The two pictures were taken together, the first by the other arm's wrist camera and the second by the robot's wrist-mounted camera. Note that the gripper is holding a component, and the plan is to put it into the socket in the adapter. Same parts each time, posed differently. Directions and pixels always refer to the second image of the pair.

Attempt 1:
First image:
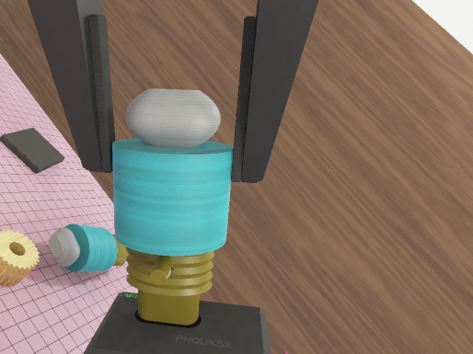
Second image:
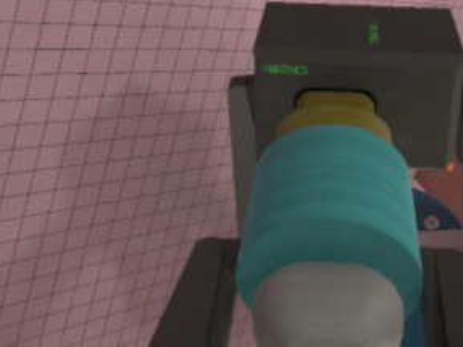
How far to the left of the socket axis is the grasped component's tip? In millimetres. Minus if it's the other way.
0.0
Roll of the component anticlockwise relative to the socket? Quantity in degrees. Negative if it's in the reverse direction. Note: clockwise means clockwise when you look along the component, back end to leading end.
0
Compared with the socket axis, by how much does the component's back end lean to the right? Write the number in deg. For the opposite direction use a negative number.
0
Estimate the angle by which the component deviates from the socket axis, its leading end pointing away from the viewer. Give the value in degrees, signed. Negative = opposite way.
0
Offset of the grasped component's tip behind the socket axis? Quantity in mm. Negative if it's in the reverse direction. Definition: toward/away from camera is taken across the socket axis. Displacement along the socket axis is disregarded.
0.0
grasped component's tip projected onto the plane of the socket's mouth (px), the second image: (335, 103)
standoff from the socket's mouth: 0.1 mm

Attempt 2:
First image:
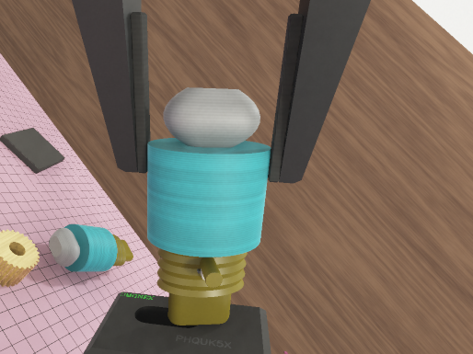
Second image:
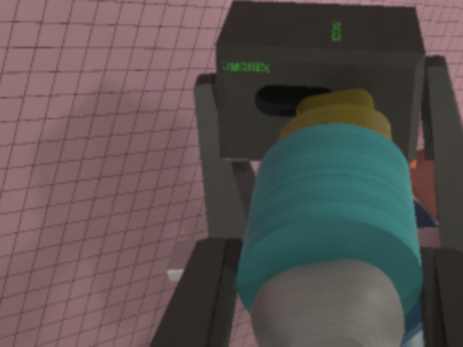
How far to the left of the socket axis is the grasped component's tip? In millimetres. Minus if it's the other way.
-8.9
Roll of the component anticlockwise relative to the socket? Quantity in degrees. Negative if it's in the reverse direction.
15
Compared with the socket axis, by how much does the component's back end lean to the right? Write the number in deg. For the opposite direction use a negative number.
0
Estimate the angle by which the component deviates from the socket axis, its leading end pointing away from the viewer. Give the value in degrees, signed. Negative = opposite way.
0
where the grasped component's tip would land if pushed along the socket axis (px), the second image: (335, 102)
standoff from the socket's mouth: 0.7 mm

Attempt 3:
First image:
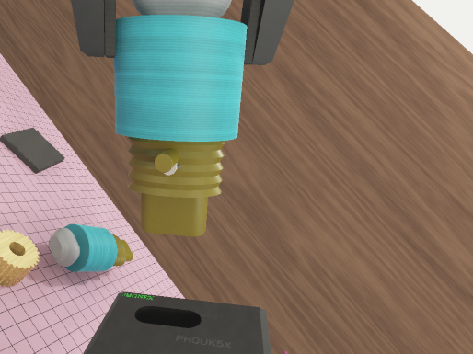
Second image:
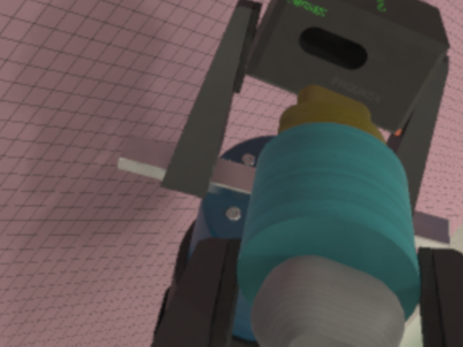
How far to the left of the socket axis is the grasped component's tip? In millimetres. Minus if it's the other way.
-0.7
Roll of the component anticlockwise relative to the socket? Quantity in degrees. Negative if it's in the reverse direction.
0
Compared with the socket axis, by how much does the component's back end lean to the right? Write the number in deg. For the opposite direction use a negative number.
0
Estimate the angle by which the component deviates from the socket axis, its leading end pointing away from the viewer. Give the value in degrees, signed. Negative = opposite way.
0
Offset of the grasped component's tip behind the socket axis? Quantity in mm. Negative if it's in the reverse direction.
-0.3
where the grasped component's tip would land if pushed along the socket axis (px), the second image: (335, 47)
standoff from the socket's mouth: 26.8 mm
